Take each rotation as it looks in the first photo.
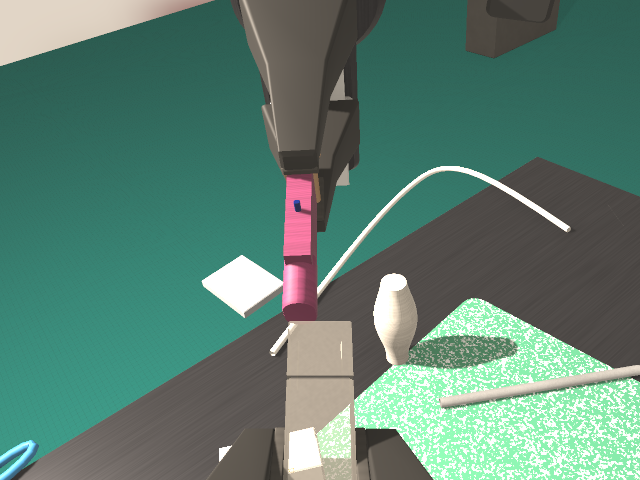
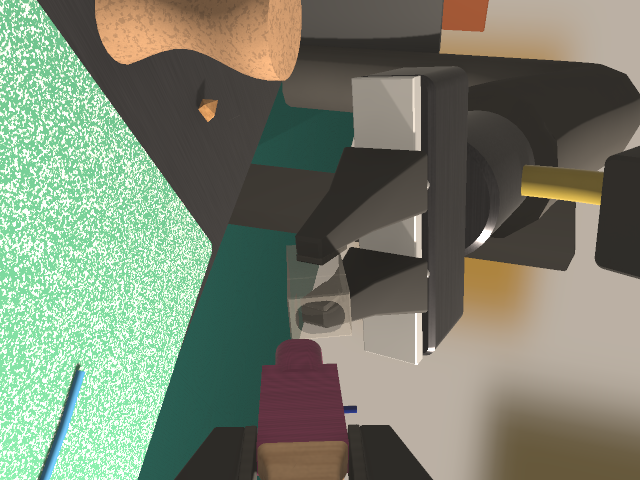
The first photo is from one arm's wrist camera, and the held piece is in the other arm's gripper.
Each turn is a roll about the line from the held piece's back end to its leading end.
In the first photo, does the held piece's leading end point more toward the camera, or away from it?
toward
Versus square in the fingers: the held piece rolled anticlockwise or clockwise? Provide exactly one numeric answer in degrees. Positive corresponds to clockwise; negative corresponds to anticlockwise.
0
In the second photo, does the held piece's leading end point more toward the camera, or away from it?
away
